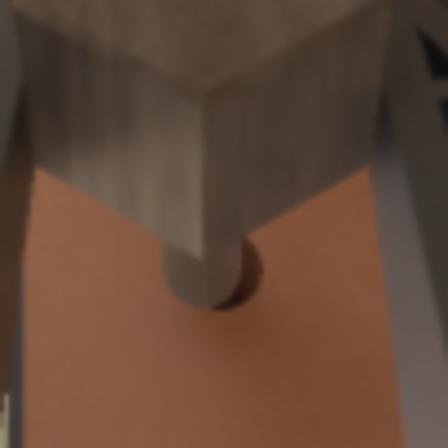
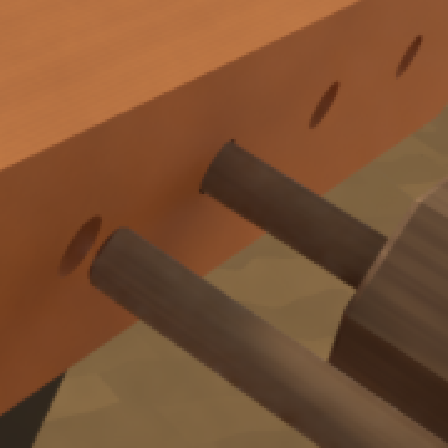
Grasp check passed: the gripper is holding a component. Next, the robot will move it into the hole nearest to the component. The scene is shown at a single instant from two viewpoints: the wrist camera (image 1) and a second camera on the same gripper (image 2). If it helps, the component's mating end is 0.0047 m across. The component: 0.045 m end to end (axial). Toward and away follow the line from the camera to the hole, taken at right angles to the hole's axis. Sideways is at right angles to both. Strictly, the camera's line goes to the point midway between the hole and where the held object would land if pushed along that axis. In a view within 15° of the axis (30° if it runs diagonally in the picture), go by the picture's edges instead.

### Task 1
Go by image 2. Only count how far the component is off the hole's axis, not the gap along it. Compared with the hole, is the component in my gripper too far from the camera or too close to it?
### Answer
It's too close to the camera.
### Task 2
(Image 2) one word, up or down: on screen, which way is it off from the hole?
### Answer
up
